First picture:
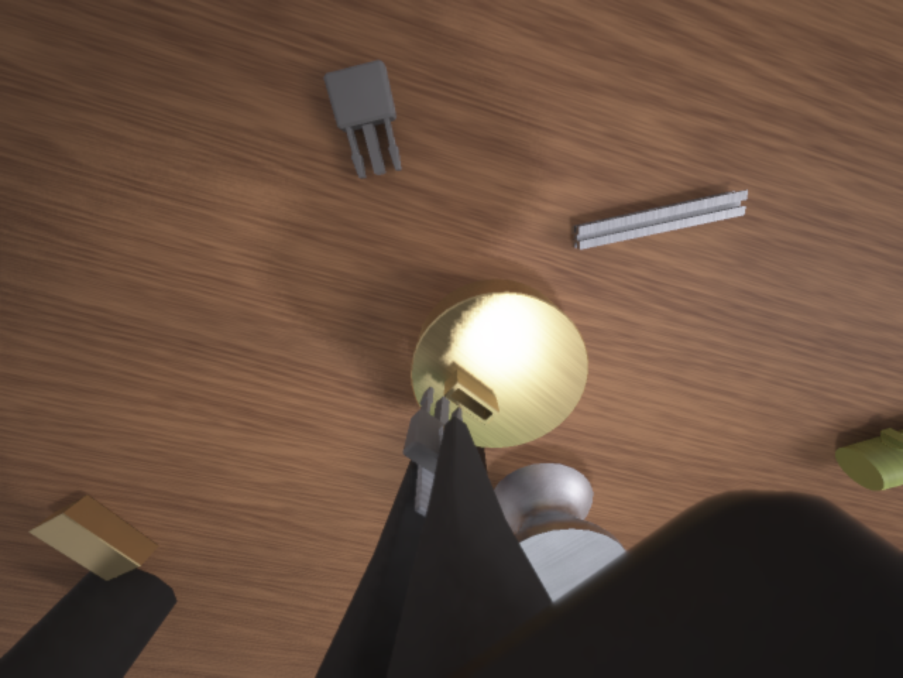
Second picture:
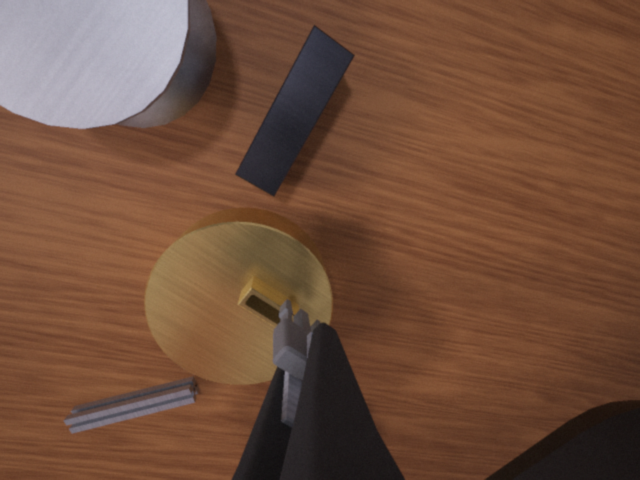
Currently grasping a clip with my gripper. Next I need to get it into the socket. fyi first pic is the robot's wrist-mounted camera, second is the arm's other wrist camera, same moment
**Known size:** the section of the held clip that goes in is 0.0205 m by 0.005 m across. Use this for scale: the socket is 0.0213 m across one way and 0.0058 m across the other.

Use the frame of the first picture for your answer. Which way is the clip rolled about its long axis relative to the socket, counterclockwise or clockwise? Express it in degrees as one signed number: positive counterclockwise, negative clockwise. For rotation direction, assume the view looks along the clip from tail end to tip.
-1
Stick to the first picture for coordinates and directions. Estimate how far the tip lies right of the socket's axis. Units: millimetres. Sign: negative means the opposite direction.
-13.1
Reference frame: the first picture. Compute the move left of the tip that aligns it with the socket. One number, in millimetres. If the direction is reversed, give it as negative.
-13.1
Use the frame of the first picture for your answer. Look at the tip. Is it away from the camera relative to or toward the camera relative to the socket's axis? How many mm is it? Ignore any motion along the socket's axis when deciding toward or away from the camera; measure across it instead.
2.2 mm toward
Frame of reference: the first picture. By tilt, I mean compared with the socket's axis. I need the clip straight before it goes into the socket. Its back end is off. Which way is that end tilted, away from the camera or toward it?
Away from the camera.
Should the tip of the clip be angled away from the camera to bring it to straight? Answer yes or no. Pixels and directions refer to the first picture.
yes
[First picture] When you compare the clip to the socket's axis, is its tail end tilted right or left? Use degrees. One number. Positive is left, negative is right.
1
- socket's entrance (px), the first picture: (472, 404)
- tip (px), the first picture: (442, 401)
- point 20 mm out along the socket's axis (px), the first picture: (474, 435)
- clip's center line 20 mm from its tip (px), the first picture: (439, 432)
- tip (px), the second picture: (300, 314)
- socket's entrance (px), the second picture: (269, 311)
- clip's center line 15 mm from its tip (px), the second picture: (303, 334)
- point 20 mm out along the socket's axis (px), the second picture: (266, 341)
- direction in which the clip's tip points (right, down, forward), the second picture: [-0.13, -0.29, 0.95]
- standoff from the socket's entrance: 0.3 mm
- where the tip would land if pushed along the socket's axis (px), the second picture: (300, 314)
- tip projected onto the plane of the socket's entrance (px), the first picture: (442, 400)
